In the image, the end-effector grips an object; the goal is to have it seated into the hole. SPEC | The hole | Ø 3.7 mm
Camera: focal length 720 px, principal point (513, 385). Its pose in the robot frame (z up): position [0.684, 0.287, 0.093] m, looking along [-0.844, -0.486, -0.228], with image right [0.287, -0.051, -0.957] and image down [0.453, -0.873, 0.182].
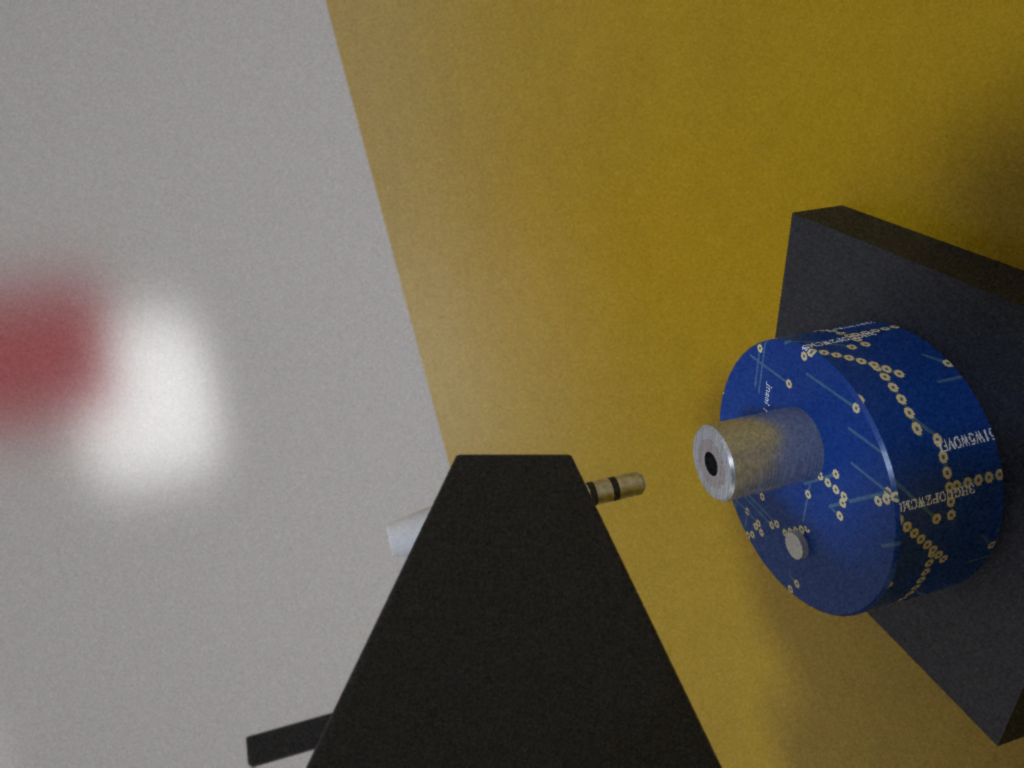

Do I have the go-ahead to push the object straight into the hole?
No. Move the object 3 mm towards the camera. Then guide it straight in.
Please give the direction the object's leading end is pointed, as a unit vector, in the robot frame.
[0.00, 0.00, -1.00]
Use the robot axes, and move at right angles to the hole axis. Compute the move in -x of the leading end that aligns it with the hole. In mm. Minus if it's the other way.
-2
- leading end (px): (641, 482)
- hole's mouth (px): (711, 463)
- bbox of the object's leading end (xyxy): [638, 474, 645, 490]
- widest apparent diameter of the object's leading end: 17 px
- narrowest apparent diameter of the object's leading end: 6 px
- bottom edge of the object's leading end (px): (643, 490)
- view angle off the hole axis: 63.2°
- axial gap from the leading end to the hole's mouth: 10 mm
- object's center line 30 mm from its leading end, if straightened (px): (444, 527)
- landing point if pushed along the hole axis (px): (703, 467)
